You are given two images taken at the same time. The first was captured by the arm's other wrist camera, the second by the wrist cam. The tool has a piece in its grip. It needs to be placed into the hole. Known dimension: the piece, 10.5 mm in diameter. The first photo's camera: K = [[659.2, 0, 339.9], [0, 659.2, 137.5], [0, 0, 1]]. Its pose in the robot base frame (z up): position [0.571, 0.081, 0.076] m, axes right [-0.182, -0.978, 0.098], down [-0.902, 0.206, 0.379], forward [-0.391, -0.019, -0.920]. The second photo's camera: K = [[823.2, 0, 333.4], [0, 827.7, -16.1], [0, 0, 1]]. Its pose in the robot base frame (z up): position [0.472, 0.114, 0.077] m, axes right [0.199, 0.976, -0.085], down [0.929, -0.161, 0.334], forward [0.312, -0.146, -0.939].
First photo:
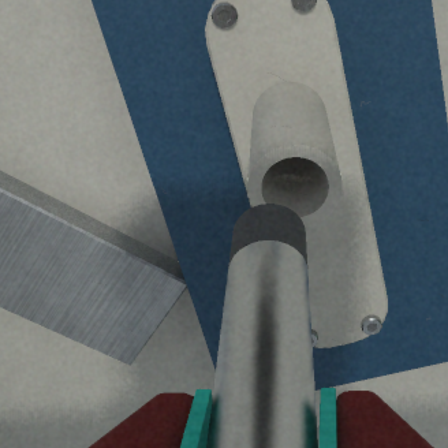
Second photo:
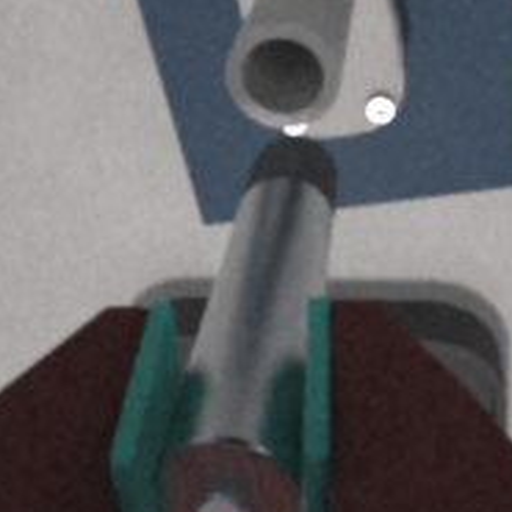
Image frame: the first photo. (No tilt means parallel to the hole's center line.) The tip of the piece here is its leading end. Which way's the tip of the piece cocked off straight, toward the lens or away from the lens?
Toward
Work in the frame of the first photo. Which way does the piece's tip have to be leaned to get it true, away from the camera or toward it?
Away
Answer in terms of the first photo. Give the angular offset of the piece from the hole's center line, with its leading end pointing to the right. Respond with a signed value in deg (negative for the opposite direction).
1
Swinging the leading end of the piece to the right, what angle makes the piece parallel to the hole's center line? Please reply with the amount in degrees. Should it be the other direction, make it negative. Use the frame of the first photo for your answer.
-1
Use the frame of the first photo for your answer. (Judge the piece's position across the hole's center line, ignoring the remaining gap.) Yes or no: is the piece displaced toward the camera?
Yes
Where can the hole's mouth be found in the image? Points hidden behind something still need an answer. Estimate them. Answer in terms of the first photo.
[295, 188]
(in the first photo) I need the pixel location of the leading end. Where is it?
[269, 233]
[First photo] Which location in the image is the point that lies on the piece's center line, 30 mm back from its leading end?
[264, 391]
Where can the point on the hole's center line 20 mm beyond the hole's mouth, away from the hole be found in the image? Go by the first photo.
[300, 248]
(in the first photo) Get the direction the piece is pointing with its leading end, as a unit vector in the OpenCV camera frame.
[-0.08, -0.42, 0.91]
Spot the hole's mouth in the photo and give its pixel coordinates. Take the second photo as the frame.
[282, 76]
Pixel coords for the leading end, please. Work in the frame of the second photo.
[295, 174]
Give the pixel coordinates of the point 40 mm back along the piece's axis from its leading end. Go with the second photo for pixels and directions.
[234, 452]
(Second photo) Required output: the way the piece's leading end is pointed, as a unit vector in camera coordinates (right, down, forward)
[0.07, -0.29, 0.95]
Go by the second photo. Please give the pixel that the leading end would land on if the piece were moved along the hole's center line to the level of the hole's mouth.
[313, 96]
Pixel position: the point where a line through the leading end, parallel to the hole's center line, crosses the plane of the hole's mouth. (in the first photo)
[269, 173]
